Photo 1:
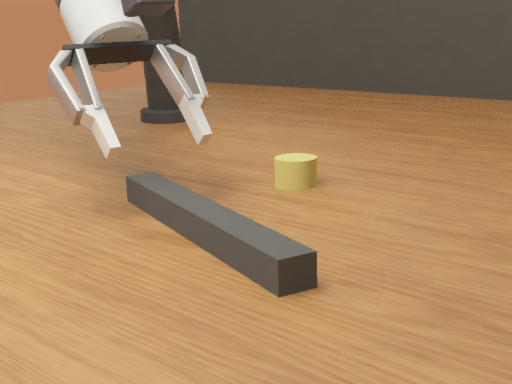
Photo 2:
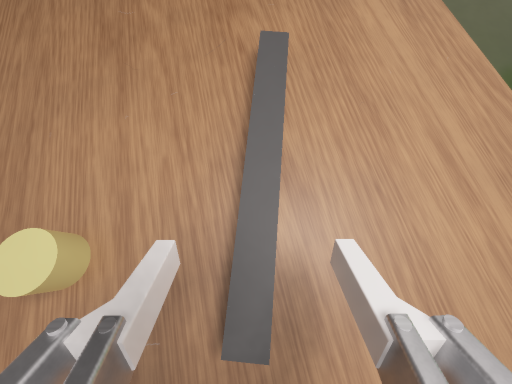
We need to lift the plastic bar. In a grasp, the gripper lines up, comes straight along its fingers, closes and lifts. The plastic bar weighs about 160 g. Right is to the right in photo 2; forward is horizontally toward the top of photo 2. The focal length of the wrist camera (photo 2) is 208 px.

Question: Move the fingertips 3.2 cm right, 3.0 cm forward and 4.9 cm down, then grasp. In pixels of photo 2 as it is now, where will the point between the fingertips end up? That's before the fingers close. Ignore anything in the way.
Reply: (297, 214)

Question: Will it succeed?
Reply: No.
